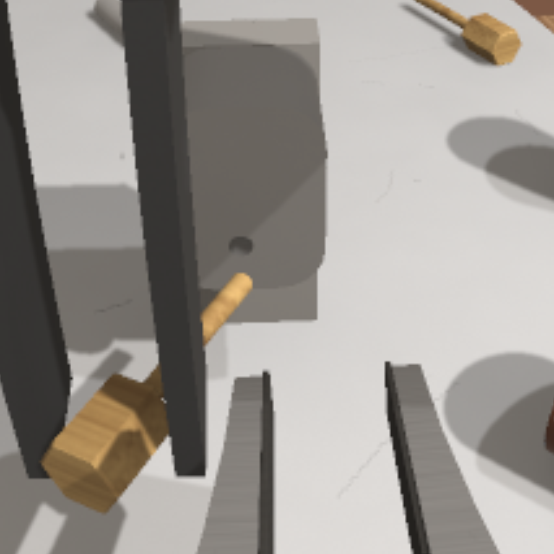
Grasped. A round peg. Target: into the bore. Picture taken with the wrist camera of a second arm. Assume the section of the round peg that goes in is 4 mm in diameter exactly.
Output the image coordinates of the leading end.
(243, 280)
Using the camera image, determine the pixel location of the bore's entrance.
(241, 246)
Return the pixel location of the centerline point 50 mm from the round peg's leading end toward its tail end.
(86, 470)
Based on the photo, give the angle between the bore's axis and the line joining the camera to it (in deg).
38°
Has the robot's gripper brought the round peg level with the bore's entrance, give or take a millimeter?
No
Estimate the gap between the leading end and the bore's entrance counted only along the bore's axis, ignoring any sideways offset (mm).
9.7 mm
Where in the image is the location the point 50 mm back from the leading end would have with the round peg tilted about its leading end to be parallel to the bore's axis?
(249, 504)
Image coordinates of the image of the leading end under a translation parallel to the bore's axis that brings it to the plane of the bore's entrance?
(243, 247)
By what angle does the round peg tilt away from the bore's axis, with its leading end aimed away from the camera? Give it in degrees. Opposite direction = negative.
1
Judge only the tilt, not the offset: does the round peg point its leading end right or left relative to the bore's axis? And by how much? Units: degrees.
Right, 28°
